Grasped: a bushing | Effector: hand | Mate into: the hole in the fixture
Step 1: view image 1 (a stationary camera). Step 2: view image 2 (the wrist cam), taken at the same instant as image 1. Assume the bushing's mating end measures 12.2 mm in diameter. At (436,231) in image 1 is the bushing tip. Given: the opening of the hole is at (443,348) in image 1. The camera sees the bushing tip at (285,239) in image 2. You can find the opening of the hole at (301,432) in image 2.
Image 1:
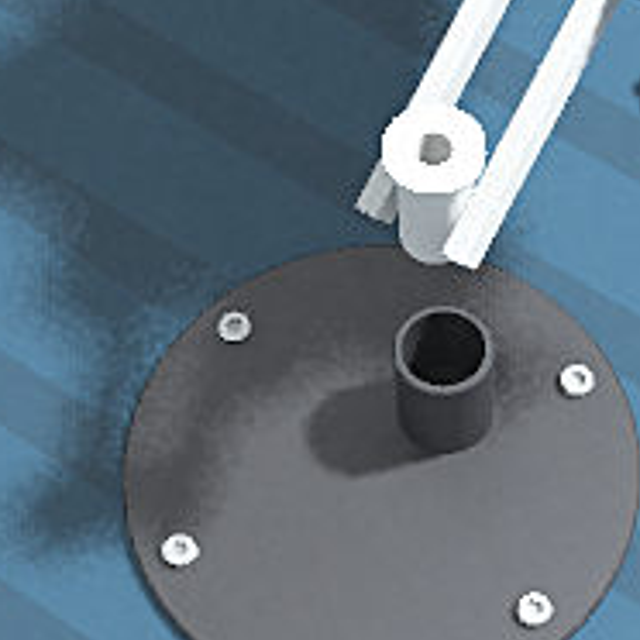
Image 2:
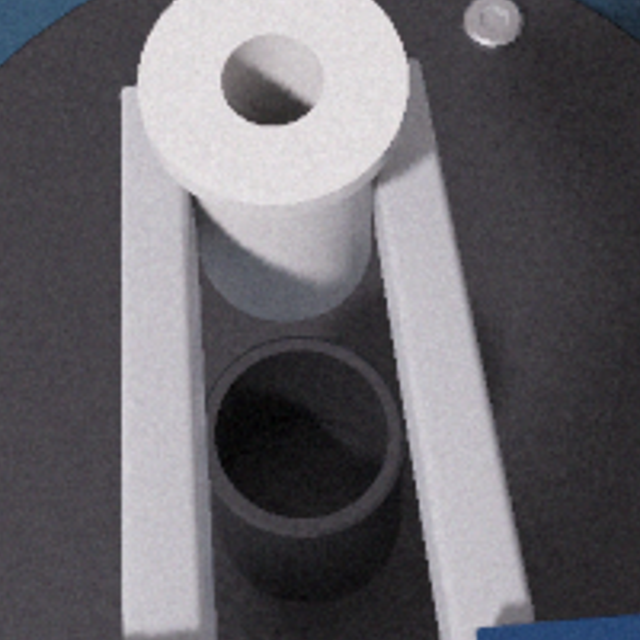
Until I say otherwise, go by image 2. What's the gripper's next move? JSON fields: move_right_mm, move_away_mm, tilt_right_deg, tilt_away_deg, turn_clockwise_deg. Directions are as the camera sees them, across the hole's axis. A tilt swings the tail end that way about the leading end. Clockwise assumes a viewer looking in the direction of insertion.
{"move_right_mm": 0.1, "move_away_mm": -0.9, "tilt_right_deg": 0, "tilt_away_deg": 0, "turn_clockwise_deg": 0}
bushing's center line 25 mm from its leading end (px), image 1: (433,150)
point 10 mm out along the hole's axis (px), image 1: (442,321)
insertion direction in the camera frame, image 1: [0.05, 0.45, 0.89]
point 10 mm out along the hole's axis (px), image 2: (298,396)
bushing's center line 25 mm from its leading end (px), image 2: (272,83)
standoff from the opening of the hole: 42 mm
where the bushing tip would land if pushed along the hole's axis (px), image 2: (299,422)
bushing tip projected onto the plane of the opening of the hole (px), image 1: (440,352)
